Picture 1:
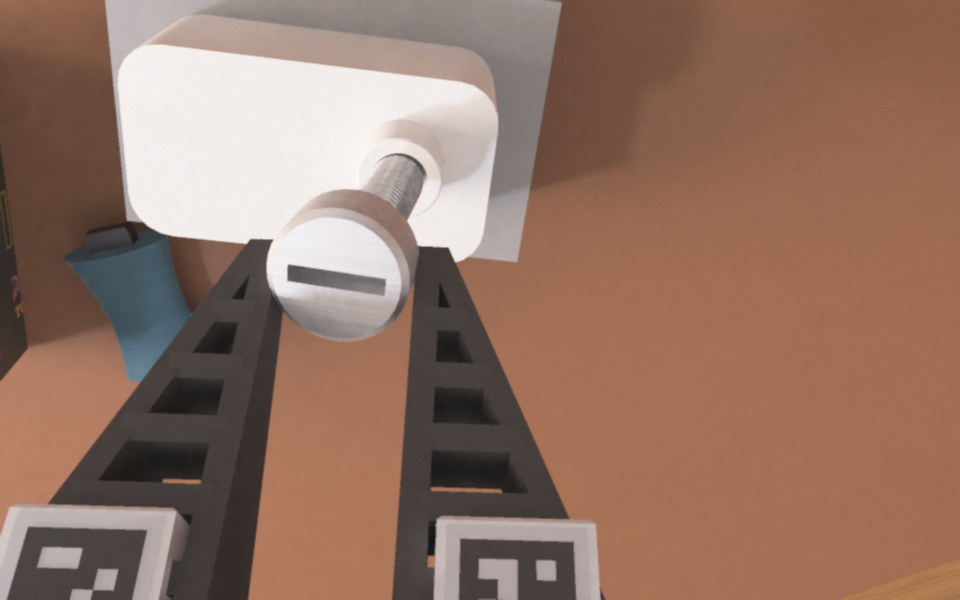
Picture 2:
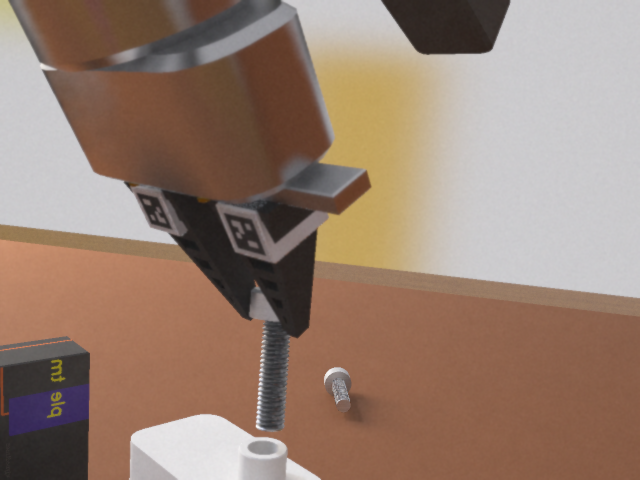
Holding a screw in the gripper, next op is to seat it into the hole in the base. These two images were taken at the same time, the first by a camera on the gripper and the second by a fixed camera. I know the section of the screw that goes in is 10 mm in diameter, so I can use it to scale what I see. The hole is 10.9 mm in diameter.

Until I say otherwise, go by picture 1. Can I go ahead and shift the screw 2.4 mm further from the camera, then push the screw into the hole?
No. Tilt the screw's back end 7 degrees to the right and 5 degrees further from the camera, pivoting on its leading end. Then make that move, and push it straight in.
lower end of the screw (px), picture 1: (397, 180)
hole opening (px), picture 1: (399, 180)
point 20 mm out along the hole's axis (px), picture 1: (391, 224)
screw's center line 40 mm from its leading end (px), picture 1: (348, 259)
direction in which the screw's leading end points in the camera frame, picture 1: [0.08, -0.41, 0.91]
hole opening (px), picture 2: (263, 447)
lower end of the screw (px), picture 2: (270, 427)
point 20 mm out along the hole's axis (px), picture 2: (266, 391)
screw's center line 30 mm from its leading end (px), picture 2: (276, 340)
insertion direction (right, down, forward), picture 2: [-0.07, 0.98, 0.17]
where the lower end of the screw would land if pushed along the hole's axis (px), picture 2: (268, 445)
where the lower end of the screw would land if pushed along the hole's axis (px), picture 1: (400, 167)
